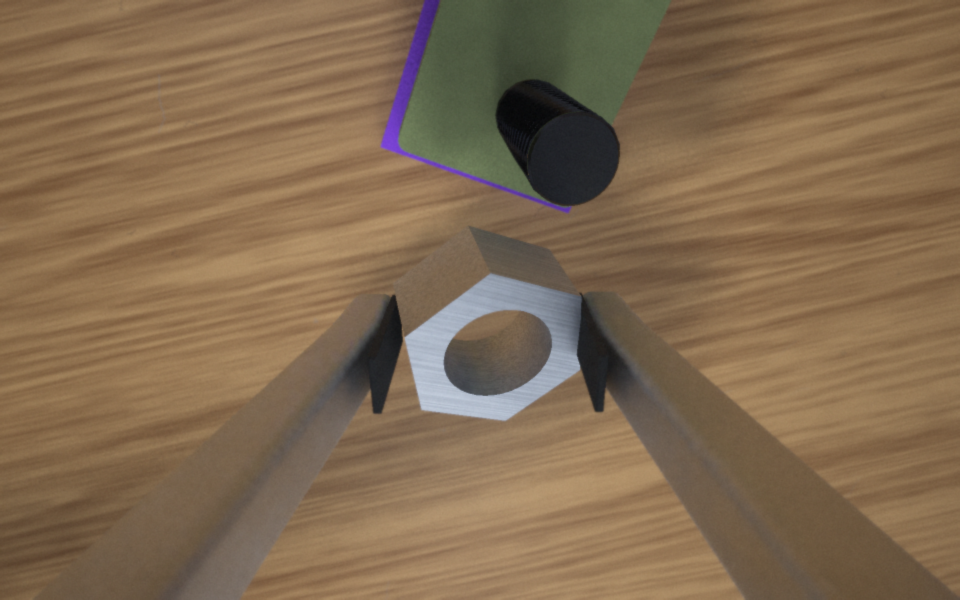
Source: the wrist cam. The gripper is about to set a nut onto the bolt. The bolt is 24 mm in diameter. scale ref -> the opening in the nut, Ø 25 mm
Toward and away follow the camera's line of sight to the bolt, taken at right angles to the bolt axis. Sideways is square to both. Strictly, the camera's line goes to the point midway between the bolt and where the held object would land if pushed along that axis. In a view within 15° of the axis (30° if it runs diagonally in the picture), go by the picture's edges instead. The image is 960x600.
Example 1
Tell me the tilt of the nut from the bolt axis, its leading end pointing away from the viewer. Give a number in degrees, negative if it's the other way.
-10.1
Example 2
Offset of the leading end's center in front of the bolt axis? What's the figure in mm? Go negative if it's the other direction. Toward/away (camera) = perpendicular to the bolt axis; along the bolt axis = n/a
-18.0
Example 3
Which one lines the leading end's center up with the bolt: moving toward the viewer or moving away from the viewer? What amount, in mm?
18.0 mm toward
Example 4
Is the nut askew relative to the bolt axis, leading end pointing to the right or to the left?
Left
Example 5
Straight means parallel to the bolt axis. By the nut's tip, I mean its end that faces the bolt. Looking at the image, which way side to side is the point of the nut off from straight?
Left
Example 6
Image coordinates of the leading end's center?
[477, 301]
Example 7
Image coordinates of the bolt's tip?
[574, 161]
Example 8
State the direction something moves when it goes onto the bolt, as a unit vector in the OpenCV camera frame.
[-0.11, -0.48, 0.87]
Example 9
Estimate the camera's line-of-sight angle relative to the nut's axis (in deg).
38.7
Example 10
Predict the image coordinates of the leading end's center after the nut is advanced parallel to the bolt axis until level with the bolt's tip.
[473, 283]
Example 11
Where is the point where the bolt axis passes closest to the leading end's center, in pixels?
[585, 173]
